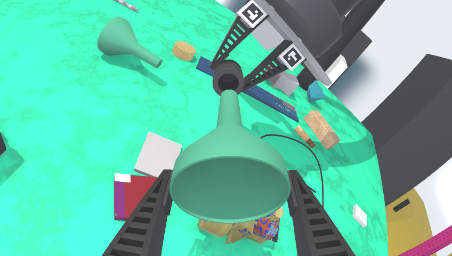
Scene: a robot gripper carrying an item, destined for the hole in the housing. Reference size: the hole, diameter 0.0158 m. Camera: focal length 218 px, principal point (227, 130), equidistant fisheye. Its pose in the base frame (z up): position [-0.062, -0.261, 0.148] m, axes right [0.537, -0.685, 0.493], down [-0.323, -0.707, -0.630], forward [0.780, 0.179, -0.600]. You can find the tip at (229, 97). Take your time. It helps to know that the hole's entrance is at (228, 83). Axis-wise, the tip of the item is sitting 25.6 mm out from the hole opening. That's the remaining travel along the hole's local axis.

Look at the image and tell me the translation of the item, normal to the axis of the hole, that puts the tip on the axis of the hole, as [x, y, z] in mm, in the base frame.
[-0.2, 0.4, 0.0]
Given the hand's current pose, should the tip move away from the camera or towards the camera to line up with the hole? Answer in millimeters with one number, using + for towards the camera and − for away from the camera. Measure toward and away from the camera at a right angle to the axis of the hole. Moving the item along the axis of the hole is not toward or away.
0.2
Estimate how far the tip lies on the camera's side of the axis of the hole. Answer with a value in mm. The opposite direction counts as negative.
-0.2
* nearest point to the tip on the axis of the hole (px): (228, 96)
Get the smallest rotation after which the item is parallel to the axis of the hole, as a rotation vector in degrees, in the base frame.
[-4, 5, -4]
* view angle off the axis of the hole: 19.5°
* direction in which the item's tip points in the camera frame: [0.00, -0.64, 0.77]
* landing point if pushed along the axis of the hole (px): (228, 83)
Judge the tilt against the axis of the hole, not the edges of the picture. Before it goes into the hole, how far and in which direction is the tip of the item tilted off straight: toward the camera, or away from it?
7.8° toward the camera
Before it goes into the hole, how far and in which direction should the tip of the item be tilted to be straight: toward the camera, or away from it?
7.8° away from the camera
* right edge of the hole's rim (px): (238, 83)
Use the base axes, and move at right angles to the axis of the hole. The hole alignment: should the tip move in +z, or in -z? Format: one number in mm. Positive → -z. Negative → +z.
0.0
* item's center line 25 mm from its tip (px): (229, 120)
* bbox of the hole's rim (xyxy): [217, 73, 238, 93]
